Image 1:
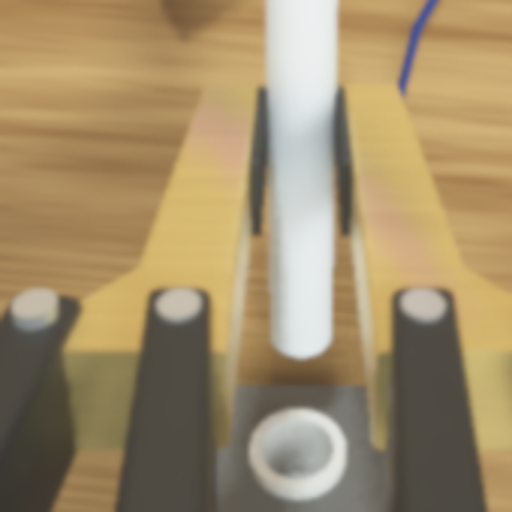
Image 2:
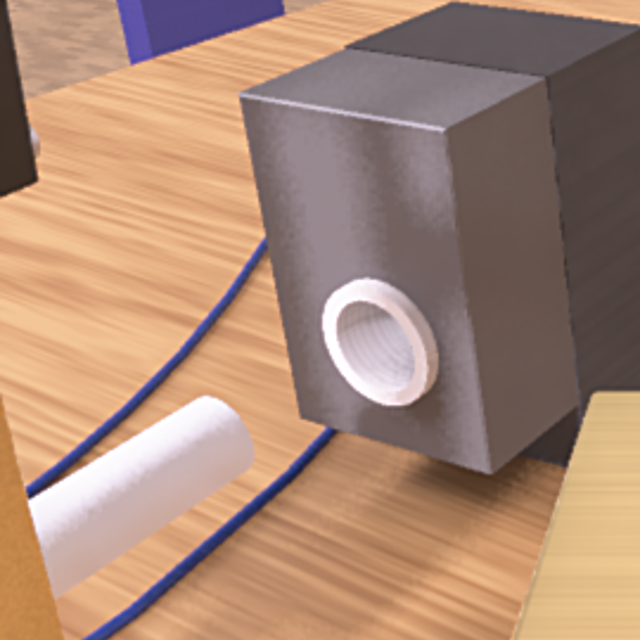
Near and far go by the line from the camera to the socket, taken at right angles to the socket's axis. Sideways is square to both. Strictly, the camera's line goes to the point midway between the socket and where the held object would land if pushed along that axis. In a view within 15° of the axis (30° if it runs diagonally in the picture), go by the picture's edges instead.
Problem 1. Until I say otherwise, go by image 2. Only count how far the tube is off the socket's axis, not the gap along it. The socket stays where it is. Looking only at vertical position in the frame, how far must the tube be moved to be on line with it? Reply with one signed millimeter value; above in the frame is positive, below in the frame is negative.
-1.1 mm
